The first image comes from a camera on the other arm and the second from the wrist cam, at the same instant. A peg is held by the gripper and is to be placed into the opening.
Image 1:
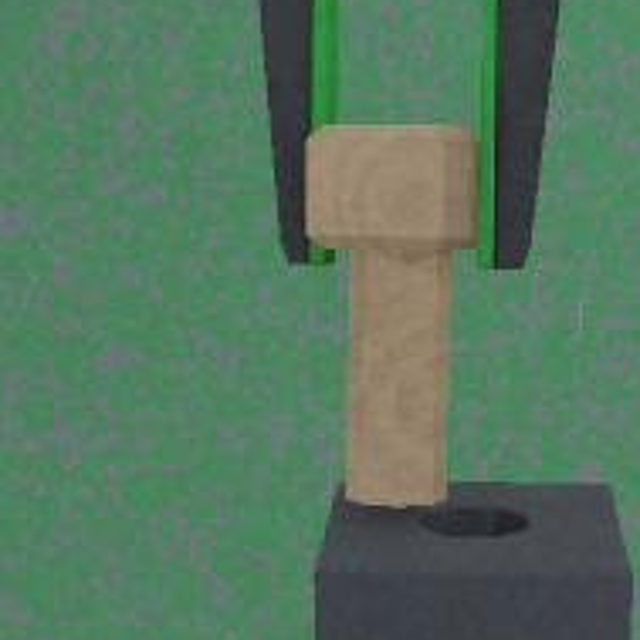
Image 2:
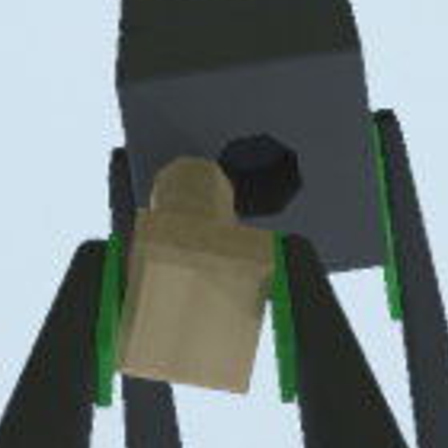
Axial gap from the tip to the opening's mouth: 1.7 mm
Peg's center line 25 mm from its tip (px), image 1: [401, 158]
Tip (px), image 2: [191, 194]
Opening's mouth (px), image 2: [255, 177]
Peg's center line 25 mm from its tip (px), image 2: [192, 311]
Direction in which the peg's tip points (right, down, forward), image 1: [-0.02, 1.00, 0.07]
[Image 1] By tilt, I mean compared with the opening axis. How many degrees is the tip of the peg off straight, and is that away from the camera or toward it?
7.3°, toward the camera
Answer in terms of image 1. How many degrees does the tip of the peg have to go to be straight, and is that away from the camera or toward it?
7.3°, away from the camera
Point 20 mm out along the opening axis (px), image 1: [475, 254]
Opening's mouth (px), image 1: [473, 521]
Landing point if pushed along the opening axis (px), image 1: [396, 520]
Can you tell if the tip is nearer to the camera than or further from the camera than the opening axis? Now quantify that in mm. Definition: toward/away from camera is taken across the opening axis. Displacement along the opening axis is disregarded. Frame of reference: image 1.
Further, 0.2 mm
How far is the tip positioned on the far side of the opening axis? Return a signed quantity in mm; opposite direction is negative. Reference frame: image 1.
0.2
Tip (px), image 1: [396, 498]
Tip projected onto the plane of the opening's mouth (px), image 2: [191, 185]
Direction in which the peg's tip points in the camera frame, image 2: [-0.04, -0.17, 0.98]
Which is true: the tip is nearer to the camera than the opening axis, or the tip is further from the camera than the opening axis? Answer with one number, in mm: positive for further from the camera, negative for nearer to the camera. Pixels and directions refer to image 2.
0.4
